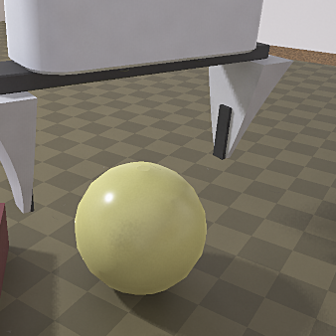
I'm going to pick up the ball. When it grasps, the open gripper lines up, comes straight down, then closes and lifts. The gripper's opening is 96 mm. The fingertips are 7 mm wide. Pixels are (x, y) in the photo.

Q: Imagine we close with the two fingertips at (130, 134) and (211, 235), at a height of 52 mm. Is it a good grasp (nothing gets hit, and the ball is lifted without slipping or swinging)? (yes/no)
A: no
